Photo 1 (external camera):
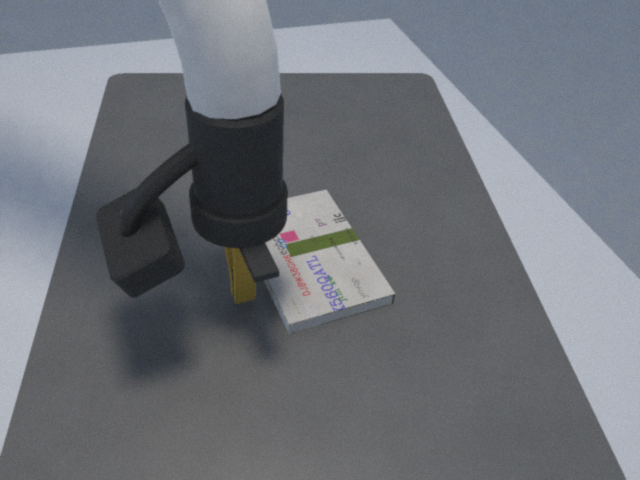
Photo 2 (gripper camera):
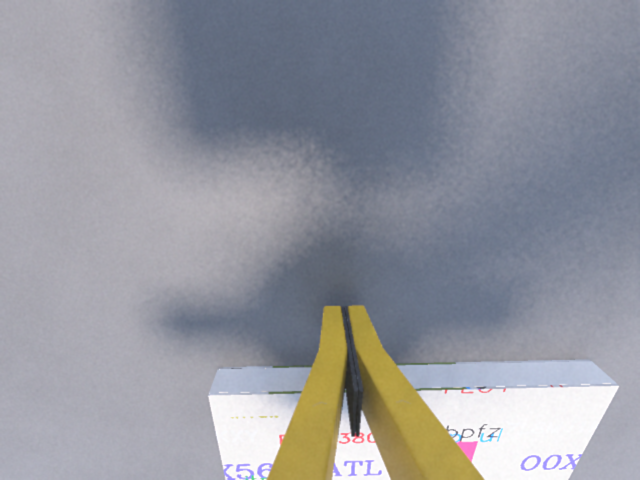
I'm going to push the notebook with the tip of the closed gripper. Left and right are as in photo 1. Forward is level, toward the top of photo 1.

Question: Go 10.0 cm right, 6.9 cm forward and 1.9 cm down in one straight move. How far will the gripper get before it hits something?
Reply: About 1.5 cm
